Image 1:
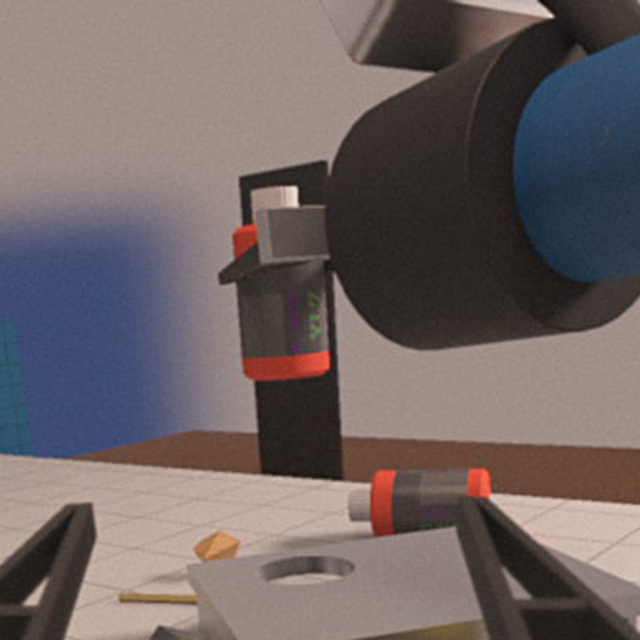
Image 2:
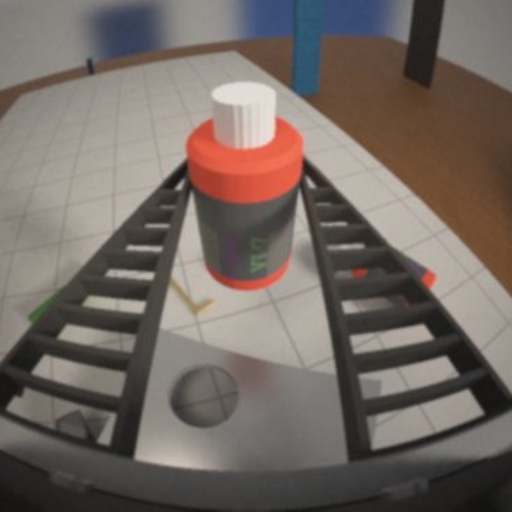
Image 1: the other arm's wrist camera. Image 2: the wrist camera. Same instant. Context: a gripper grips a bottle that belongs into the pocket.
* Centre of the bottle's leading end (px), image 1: (286, 375)
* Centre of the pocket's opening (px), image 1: (305, 569)
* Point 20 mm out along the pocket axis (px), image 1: (301, 514)
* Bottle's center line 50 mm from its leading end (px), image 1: (276, 236)
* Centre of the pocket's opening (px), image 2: (202, 395)
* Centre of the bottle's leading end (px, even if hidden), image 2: (247, 258)
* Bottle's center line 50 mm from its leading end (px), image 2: (244, 145)
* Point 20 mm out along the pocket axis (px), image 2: (197, 385)
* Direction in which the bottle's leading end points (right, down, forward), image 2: [0.04, 0.80, 0.60]
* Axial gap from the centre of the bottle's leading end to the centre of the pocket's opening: 64 mm
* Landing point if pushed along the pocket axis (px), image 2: (248, 328)
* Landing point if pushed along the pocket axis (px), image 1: (296, 538)
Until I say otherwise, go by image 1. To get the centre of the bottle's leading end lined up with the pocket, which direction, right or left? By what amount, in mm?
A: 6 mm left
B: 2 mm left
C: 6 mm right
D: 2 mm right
D
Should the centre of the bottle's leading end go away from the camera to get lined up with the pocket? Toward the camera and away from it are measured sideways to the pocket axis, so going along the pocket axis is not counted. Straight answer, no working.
No
